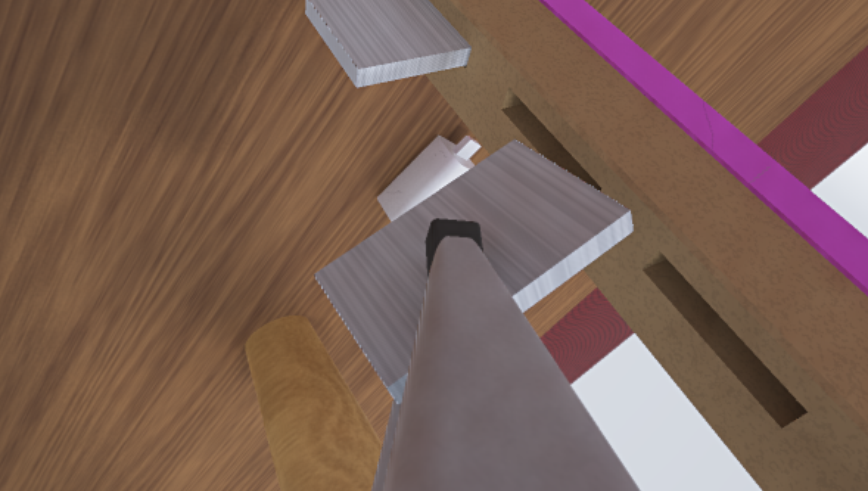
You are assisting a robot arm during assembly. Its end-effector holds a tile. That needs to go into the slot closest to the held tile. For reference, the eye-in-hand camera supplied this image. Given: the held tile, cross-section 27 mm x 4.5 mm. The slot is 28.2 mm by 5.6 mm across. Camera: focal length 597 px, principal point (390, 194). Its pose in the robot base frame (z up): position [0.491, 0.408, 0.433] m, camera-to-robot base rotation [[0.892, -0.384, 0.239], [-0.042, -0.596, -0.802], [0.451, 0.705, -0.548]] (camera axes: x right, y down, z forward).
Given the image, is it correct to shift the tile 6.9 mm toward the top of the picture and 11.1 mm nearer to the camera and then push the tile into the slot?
Not yet. That move goes the wrong way. Swing the tile's rear end 17 degrees toward the top of the picture and 14 degrees nearer to the camera, pivoting on its leading end. Twist it 20 degrees clockwise, as seen from its rear end. Shift the tile 6.9 mm toward the top of the picture and 11.1 mm further from the camera. Then guide it straight in.
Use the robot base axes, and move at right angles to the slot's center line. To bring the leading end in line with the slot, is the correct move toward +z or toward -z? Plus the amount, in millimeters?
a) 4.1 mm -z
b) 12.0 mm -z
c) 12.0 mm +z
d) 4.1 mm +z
b
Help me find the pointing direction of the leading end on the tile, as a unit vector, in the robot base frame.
[0.98, 0.15, -0.11]
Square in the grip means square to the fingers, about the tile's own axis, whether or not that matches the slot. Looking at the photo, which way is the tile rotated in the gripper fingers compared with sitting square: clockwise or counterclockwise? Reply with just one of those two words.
counterclockwise
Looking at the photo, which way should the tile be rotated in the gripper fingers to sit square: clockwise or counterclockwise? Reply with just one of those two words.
clockwise
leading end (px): (569, 180)
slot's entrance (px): (546, 145)
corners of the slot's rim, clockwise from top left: (508, 87), (601, 188), (589, 209), (500, 109)
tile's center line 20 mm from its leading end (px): (471, 248)
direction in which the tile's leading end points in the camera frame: [0.82, -0.54, 0.17]
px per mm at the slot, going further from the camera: 3.5
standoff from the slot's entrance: 6.6 mm
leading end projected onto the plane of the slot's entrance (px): (599, 170)
